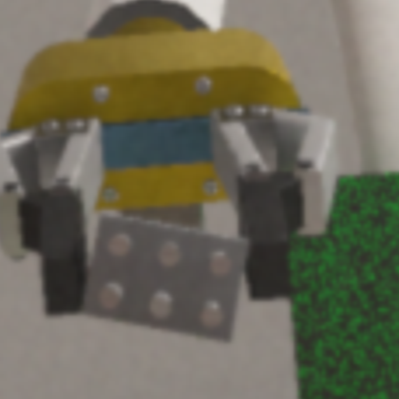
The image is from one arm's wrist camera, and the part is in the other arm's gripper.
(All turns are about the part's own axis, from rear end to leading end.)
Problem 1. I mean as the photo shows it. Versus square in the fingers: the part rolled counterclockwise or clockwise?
Clockwise
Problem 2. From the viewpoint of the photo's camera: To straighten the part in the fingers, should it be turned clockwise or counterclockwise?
Counterclockwise
